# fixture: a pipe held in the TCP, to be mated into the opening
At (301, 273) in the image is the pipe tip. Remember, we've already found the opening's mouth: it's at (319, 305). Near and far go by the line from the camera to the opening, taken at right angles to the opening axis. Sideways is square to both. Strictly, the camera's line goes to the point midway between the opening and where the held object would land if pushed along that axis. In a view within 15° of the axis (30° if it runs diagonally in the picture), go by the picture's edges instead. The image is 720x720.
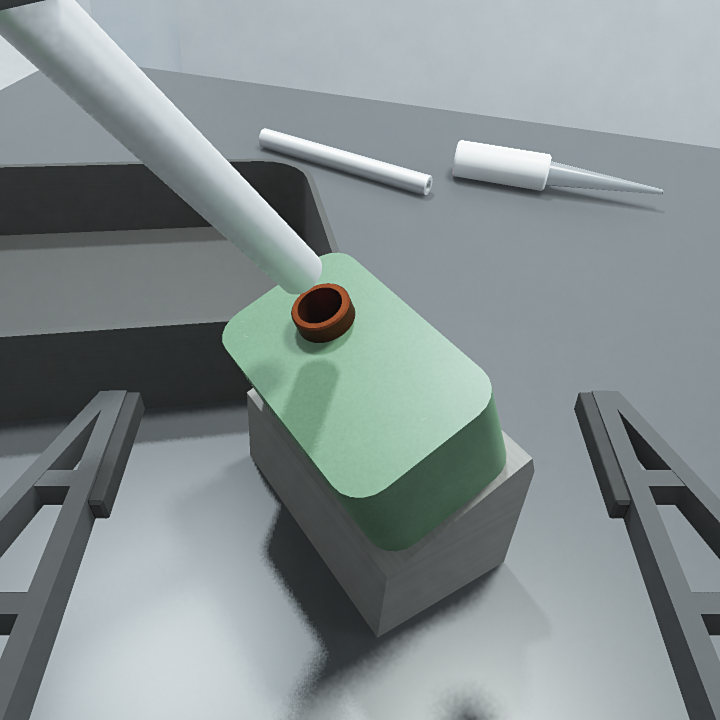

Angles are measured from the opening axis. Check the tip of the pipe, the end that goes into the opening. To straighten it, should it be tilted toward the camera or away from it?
Toward the camera
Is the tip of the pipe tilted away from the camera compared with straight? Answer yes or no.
yes
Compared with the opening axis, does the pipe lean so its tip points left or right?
Right
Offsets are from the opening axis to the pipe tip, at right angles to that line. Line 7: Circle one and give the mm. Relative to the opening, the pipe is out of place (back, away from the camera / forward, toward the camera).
Forward, toward the camera, 2.1 mm
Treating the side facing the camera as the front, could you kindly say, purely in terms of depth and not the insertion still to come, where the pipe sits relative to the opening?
In front of it
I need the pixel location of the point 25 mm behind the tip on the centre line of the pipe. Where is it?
(227, 202)
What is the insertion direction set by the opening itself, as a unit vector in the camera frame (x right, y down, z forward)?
[0.27, 0.58, 0.76]
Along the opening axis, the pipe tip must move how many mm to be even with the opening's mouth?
12.3 mm
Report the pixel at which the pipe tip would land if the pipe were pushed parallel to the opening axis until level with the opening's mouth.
(320, 312)
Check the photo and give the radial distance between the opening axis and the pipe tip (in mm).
2.2
